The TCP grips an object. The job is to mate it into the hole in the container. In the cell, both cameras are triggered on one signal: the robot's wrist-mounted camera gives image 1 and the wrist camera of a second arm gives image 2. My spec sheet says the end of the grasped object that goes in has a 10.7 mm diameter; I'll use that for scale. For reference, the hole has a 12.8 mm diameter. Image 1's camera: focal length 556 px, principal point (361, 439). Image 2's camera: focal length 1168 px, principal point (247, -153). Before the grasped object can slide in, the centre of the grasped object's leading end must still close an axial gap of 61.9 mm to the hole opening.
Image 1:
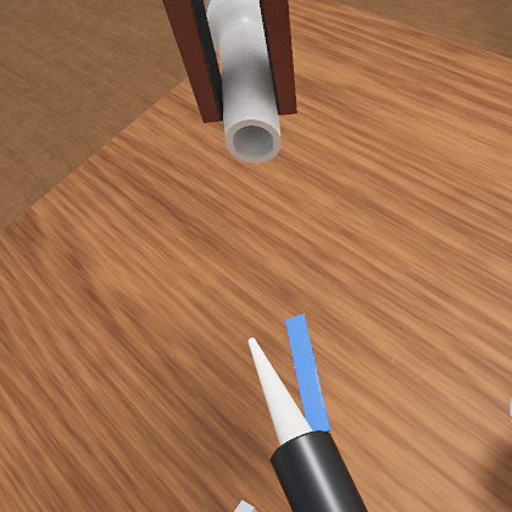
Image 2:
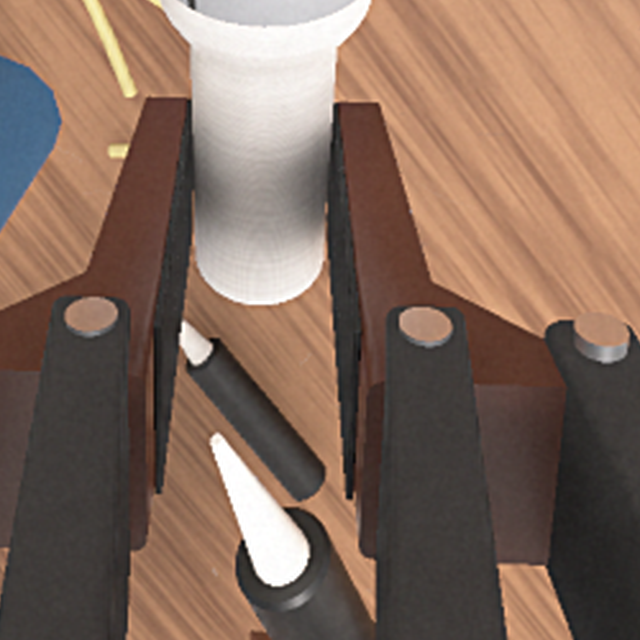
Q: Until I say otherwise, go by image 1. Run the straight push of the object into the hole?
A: No. Tilt the object's rear end 18° to the left and 4° further from the camera, pivoting on its leading end. Shift the object 4.9 mm to the right and 11.7 mm nearer to the camera. Then slide it straight in.
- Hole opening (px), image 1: (253, 142)
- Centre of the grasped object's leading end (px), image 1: (251, 340)
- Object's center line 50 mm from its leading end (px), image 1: (319, 487)
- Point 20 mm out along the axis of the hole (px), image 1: (257, 196)
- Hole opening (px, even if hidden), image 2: (259, 249)
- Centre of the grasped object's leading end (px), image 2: (216, 439)
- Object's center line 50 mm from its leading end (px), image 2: (302, 592)
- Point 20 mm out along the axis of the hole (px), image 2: (257, 343)
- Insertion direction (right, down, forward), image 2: [0.01, -0.85, -0.53]
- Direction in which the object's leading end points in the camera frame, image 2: [-0.31, -0.82, -0.48]
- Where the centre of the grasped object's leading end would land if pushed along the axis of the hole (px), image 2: (213, 186)
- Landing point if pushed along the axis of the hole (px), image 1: (239, 170)

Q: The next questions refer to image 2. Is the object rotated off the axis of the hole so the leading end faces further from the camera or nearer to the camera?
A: Further
